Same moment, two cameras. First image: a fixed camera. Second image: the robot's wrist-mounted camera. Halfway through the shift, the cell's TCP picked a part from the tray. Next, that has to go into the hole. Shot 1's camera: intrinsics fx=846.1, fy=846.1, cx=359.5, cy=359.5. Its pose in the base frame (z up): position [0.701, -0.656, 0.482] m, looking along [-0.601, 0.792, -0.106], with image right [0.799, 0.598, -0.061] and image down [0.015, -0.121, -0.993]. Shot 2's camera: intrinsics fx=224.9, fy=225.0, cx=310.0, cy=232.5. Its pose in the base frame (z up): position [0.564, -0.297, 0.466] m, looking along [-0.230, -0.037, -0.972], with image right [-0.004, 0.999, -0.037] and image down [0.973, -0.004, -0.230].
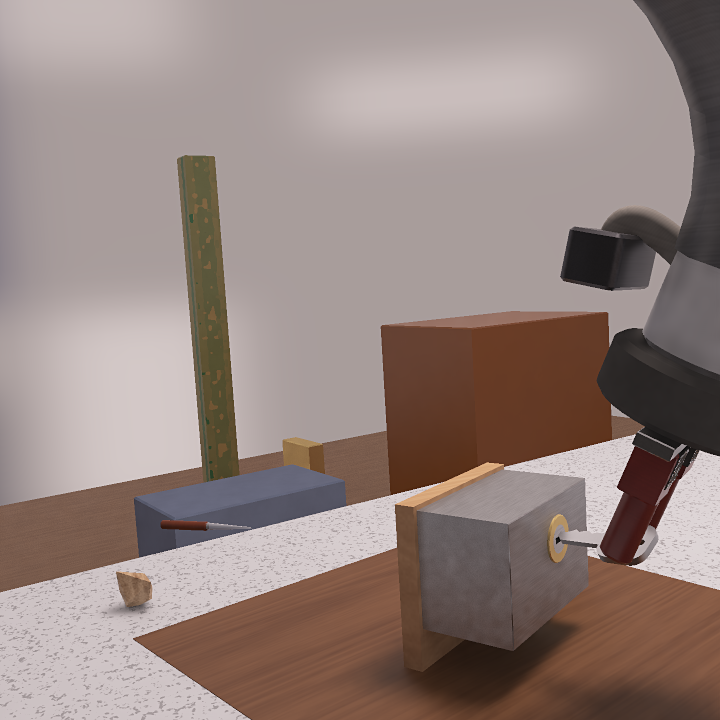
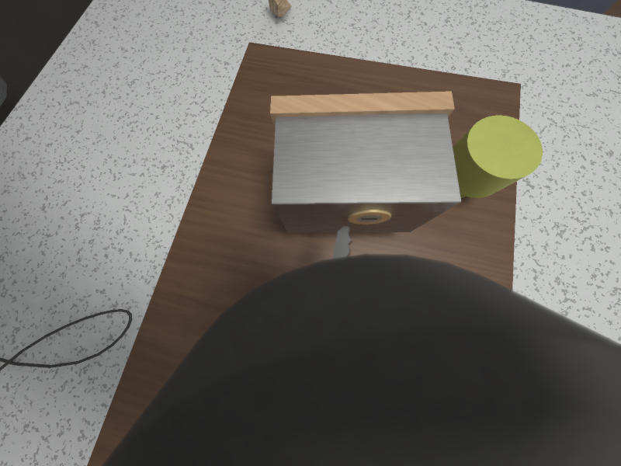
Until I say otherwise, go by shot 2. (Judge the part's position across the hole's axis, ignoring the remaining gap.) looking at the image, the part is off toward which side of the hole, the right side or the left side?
the left side

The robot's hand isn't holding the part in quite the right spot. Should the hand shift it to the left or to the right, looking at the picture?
It should shift it to the right.
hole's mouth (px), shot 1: [559, 538]
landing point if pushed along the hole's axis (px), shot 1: [547, 533]

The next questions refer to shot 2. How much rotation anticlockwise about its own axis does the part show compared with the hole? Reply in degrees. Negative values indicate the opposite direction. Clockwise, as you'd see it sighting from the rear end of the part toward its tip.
24

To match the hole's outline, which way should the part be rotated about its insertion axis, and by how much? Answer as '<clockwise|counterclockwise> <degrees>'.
clockwise 24
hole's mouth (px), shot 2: [369, 218]
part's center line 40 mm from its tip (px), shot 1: [634, 544]
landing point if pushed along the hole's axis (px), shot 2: [346, 215]
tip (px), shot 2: [346, 227]

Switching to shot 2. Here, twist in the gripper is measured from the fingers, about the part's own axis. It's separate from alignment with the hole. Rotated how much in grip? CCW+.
+23°

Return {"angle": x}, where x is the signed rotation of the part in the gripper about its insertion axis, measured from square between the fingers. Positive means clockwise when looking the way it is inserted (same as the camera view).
{"angle": -23}

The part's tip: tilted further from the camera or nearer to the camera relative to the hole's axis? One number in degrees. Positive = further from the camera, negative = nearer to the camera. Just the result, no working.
7

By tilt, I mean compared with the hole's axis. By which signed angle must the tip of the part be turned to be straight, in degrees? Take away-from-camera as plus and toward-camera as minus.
-7°

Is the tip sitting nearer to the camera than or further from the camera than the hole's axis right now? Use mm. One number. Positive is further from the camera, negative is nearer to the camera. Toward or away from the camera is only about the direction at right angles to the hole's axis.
-9.2

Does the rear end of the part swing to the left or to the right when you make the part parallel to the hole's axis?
right
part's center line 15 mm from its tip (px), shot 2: [342, 254]
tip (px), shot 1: [560, 535]

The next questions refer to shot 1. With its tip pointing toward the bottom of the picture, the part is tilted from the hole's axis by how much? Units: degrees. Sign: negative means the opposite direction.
1
